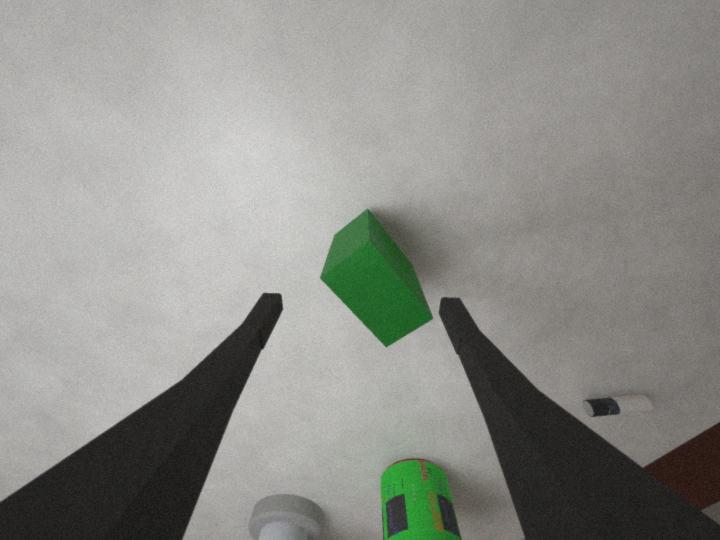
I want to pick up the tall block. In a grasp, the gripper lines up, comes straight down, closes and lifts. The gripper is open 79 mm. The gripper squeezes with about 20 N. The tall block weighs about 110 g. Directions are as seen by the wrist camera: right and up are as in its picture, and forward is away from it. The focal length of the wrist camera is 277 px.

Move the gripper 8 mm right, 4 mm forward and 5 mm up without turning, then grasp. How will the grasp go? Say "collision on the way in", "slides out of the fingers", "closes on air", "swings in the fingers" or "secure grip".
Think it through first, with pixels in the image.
Open fingertips: (300, 292) and (452, 296)
Their height above the table: 66 mm
Way in: clear.
The fingers overlap it by 5 mm from their tips.
Width at the pads: 45 mm
Once gripped, the pads press on it about 15° from head-on.
Weight: about 110 g
Center of mass: (375, 269), 0 mm horizontally from the middle of where it's gripped
The pads can hold that.
Answer: secure grip

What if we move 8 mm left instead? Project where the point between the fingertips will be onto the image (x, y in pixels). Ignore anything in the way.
(344, 303)

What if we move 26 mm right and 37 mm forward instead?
(401, 296)
